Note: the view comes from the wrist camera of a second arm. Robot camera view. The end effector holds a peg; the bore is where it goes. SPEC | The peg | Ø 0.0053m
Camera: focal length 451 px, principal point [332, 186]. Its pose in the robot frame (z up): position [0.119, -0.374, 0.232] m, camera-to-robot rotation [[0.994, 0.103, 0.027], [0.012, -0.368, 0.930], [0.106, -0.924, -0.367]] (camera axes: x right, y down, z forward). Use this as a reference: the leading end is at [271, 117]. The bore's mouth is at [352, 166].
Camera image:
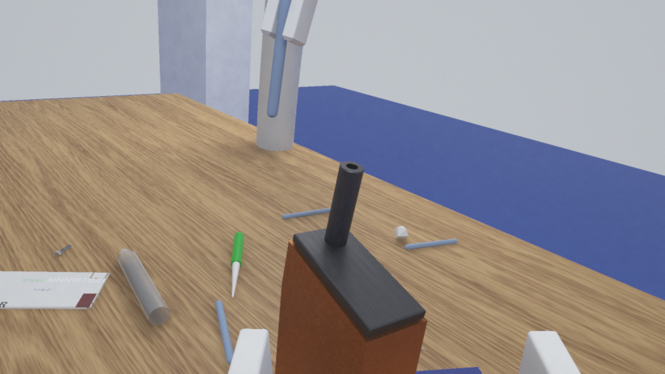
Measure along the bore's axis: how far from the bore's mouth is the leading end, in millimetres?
11 mm
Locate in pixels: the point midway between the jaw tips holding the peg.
[282, 40]
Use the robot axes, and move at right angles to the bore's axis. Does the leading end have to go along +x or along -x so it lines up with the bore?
+x
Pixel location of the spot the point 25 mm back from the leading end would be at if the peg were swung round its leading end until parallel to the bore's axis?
[278, 65]
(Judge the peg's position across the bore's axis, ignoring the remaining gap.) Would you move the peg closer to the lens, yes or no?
Yes
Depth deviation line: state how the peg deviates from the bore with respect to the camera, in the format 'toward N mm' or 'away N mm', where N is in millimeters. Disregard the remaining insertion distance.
away 16 mm
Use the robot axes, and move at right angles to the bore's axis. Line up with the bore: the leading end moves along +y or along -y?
-y
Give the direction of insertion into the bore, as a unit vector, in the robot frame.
[-0.07, 0.12, -0.99]
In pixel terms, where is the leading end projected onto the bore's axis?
[356, 145]
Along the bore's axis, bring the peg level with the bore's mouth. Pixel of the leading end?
[269, 137]
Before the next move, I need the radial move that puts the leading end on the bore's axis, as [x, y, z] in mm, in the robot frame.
[41.2, -16.0, -5.0]
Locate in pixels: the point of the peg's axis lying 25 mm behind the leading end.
[278, 65]
